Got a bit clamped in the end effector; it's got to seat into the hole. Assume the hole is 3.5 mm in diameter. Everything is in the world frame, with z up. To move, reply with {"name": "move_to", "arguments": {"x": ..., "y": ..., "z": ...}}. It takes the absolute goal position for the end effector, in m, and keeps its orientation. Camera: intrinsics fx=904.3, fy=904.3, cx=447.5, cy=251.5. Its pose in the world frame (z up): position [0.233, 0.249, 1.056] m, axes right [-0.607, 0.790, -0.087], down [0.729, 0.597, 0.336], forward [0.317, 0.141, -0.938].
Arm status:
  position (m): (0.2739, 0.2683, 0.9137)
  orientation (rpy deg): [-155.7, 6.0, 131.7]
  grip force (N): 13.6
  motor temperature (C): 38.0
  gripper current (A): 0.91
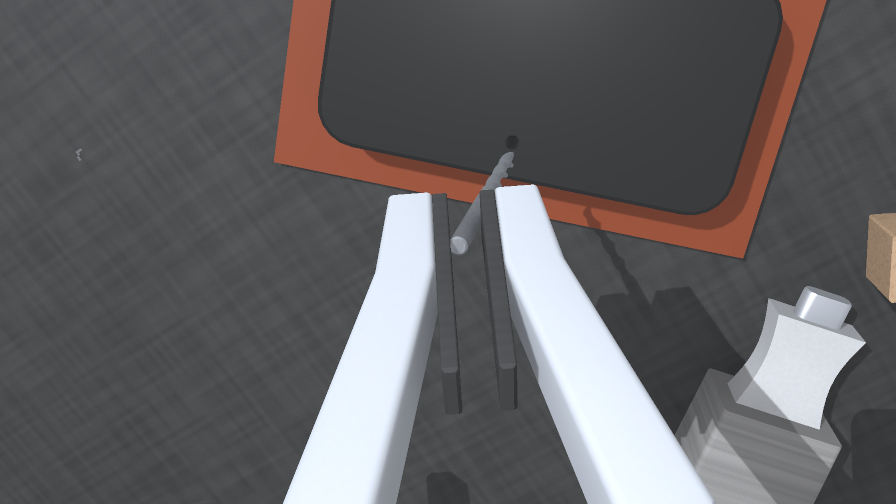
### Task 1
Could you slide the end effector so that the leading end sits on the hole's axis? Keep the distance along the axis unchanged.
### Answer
{"name": "move_to", "arguments": {"x": 0.2758, "y": 0.2699, "z": 0.9137}}

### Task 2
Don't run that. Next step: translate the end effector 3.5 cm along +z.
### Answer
{"name": "move_to", "arguments": {"x": 0.2739, "y": 0.2683, "z": 0.9487}}

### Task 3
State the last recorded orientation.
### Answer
[-155.7, 6.0, 131.7]
